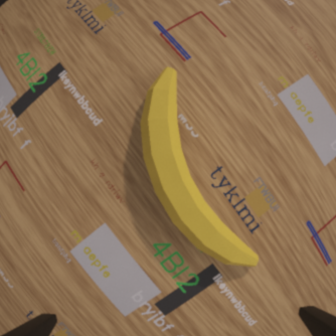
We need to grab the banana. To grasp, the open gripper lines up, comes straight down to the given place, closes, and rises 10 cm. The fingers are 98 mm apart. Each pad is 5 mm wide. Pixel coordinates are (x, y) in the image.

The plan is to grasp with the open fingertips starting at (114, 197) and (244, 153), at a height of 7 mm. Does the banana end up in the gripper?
Yes
